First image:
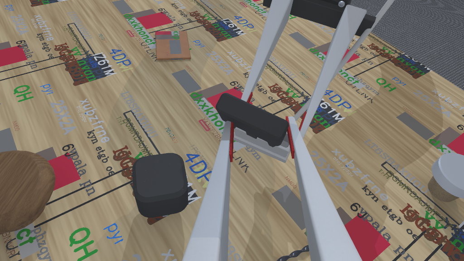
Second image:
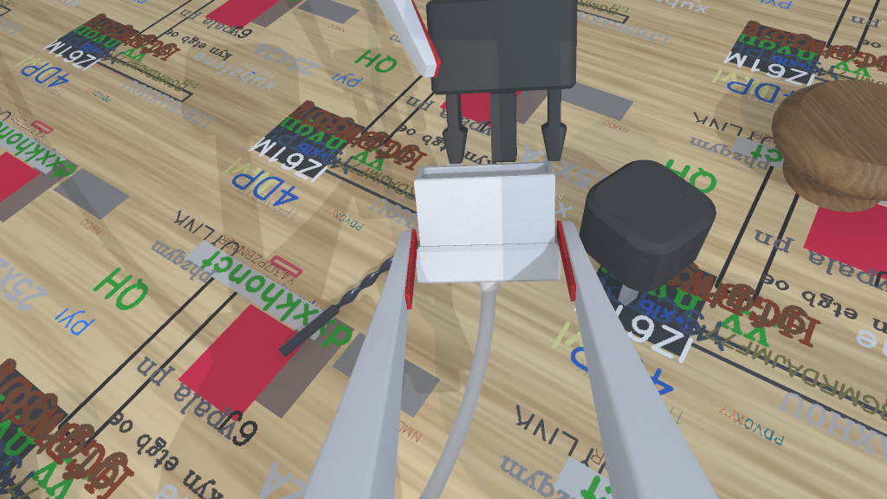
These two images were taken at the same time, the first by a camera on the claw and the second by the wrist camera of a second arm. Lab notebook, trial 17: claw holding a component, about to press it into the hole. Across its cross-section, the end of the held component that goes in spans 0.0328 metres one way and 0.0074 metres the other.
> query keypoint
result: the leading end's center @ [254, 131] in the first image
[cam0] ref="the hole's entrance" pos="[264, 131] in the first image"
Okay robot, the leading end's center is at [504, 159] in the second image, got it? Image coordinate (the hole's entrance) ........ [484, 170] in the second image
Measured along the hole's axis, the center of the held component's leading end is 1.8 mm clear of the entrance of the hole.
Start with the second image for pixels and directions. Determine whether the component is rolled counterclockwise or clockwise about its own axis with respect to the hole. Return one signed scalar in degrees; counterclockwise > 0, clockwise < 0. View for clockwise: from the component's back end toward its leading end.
-2

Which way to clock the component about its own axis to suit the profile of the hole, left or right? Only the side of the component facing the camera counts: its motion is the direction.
right

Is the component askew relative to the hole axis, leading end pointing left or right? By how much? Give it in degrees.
0°

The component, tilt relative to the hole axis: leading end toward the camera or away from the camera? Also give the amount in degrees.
toward, 4°

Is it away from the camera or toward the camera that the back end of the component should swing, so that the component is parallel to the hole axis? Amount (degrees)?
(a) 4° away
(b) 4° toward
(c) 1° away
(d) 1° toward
b

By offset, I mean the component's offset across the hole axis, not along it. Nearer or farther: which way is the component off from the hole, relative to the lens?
Farther

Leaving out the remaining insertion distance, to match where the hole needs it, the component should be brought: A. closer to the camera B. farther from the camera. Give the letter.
A

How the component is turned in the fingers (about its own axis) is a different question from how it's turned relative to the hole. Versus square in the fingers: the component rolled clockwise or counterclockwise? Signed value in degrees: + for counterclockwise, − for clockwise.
-30
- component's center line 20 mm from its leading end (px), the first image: [253, 124]
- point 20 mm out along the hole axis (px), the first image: [265, 121]
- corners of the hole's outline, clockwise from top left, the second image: [423, 167], [546, 162], [548, 172], [420, 178]
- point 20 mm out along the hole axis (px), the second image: [480, 95]
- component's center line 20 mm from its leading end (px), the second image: [502, 83]
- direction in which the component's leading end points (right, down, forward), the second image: [0.06, 0.93, 0.37]
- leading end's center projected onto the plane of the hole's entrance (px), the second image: [504, 165]
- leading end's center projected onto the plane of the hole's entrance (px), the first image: [254, 132]
